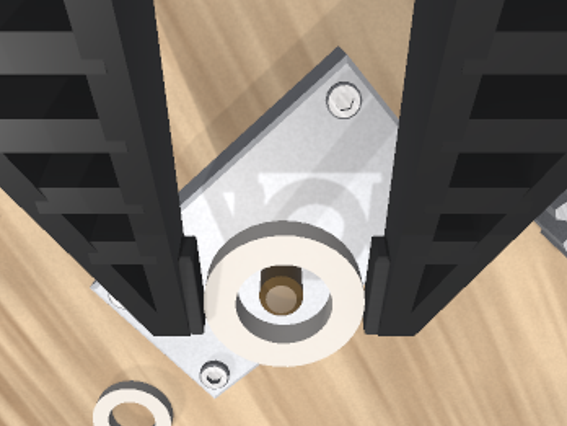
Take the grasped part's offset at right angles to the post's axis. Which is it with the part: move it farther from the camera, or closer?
Move it farther from the camera, 8 mm.

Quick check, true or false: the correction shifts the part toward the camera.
False

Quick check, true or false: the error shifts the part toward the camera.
True

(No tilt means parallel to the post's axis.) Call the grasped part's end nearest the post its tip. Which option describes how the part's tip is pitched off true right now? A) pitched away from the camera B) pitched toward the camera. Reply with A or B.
B

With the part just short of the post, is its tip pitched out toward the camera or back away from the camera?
Out toward the camera

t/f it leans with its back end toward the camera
false
